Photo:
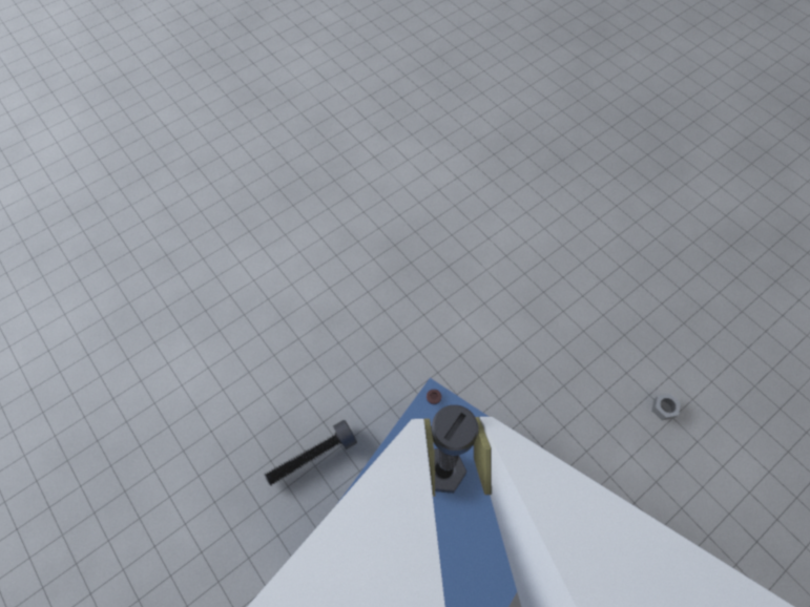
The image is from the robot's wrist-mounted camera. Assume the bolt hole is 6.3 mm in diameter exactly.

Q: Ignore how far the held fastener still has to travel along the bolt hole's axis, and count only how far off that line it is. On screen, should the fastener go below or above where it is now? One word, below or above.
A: above
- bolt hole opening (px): (444,468)
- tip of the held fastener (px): (447,460)
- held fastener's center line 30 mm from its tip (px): (453,434)
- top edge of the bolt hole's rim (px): (444,459)
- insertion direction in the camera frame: [0.00, 0.45, 0.89]
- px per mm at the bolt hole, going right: 3.0
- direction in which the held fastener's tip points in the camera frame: [0.00, 0.45, 0.89]
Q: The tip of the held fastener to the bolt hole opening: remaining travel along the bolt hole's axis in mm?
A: Can't tell exactly from nearly end-on: about 7 to 27 mm. A look from the side would help.
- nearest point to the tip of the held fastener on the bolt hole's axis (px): (447,456)
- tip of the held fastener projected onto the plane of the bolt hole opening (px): (444,472)
